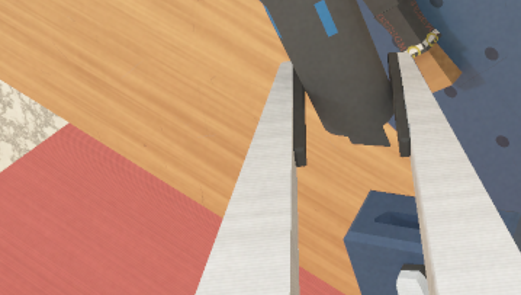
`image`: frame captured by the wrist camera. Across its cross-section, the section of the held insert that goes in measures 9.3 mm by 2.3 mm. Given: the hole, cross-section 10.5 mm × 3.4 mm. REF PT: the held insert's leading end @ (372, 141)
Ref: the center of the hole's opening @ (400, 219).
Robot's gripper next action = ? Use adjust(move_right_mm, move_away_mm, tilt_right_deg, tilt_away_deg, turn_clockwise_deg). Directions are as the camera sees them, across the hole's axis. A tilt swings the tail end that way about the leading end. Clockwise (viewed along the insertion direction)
adjust(1.1, -15.3, 7, 2, 0)
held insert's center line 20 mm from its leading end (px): (340, 70)
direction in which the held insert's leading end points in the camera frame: [0.27, 0.75, 0.60]
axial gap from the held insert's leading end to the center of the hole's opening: 8.2 mm
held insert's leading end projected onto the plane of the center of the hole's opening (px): (380, 170)
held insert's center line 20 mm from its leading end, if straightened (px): (351, 64)
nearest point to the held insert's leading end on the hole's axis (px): (392, 189)
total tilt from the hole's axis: 7°
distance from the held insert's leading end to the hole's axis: 15.3 mm
